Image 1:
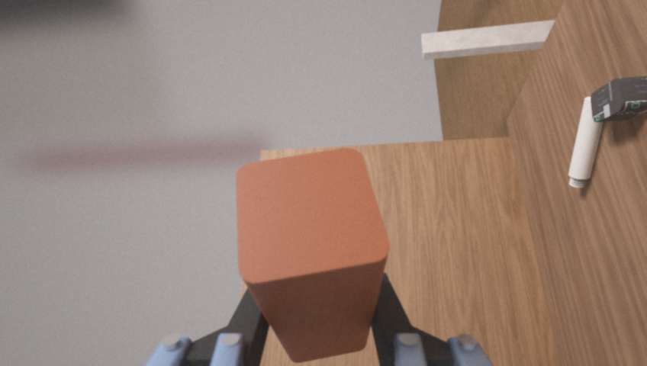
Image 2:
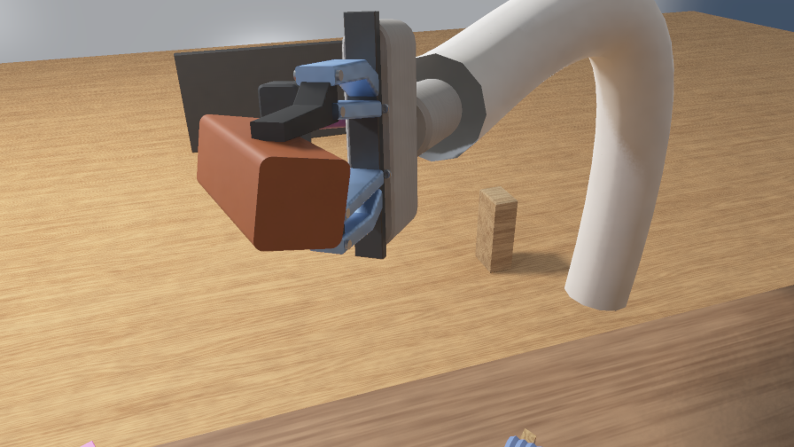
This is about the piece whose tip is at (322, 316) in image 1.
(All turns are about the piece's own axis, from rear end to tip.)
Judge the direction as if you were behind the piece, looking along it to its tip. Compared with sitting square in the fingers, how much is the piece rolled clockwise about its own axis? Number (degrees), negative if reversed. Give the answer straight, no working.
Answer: -10

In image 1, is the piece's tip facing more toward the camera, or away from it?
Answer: away
